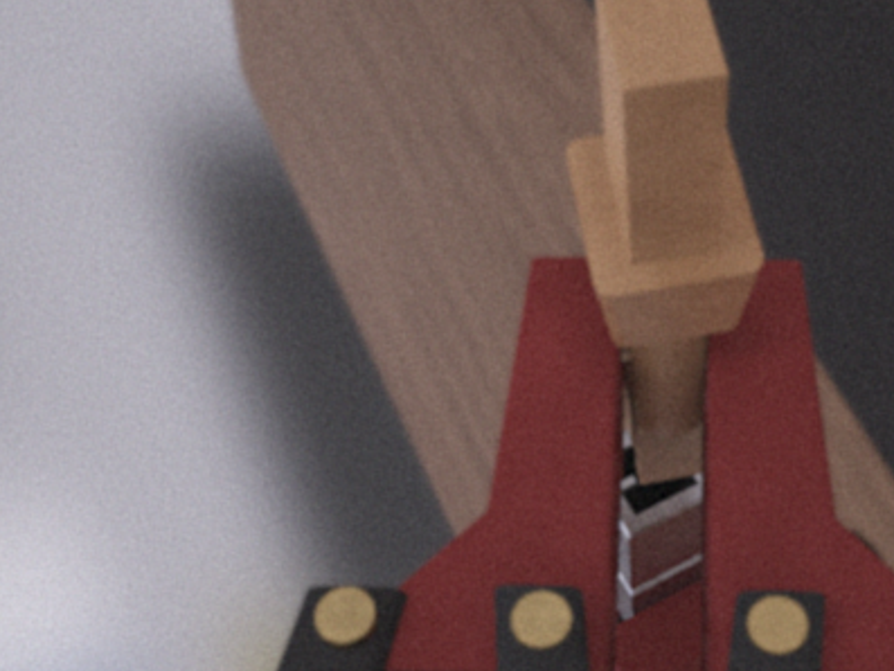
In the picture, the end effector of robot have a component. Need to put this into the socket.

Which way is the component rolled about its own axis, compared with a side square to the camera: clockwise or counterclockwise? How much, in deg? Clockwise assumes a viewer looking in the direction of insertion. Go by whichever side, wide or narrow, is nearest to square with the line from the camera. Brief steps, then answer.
Across its tip, its midline runs from [634, 457] to [697, 446]
Square to the camera, that would run from [633, 452] to [698, 451]
So it's rolled about 10° counterclockwise
Final answer: 10 degrees counterclockwise
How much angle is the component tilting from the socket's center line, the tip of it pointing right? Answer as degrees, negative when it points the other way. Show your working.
Tip at [666, 451]
50 mm back along its center line: [661, 149]
If it were straight, that would be at [666, 139]
The difference has a component of 5.8 px left
At about 12.94 px/mm, that's 5.8 / 12.94 = 0.4 mm
Its back end leans asin(0.4 / 50) = 0° that way
Final answer: 0
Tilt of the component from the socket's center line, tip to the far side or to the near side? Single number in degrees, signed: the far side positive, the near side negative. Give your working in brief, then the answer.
If it were straight, the component would be seen about 29° from end-on
It's seen about 28° from end-on
Its back end leans 29 - 28 = 1° to the near side, so its tip points to the far side
Final answer: 1
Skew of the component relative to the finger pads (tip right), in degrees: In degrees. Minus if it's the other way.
1
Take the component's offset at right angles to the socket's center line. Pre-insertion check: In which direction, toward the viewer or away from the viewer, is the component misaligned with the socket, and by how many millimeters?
Toward the viewer, 3.7 mm
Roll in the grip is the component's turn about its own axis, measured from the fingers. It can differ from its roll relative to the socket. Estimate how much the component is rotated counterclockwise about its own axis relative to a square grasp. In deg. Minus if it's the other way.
12
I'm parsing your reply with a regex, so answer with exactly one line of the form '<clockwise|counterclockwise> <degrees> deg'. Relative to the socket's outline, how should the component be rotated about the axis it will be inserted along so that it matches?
counterclockwise 19 deg
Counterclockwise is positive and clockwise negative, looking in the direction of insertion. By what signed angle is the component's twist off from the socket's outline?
-19°
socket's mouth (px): [649, 471]
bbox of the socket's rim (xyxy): [605, 435, 693, 509]
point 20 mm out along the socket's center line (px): [647, 380]
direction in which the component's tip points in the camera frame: [0.03, 0.52, 0.85]
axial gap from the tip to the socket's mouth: 11.4 mm
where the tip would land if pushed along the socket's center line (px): [666, 500]
